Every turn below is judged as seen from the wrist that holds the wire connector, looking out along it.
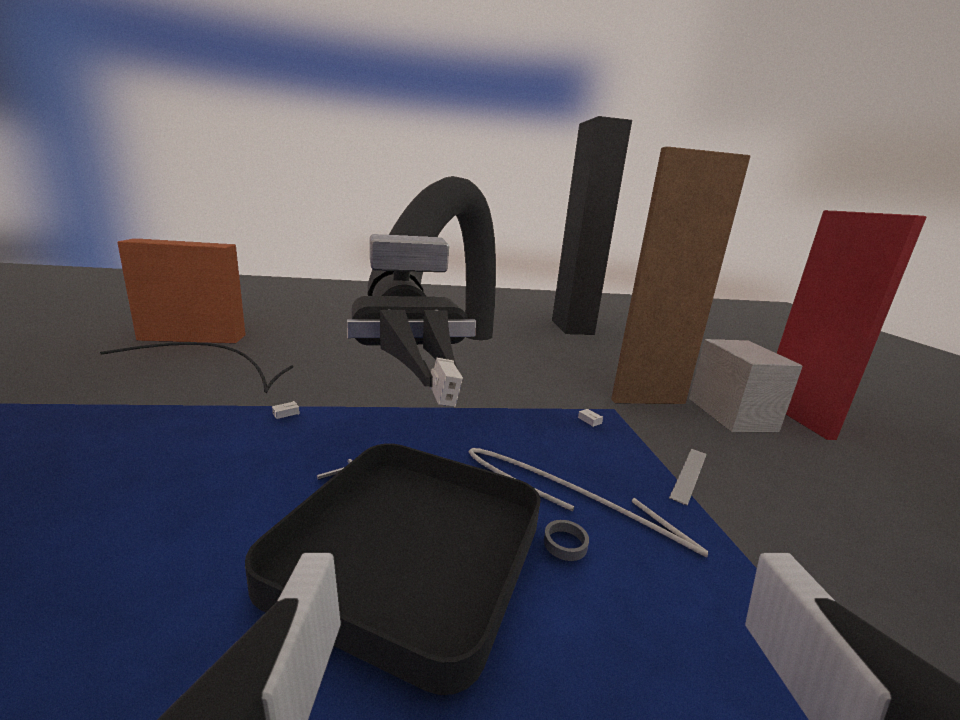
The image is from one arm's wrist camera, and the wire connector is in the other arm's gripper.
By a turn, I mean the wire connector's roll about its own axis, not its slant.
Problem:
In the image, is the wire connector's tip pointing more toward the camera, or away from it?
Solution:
toward
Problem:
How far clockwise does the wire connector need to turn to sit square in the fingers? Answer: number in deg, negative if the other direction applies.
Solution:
11
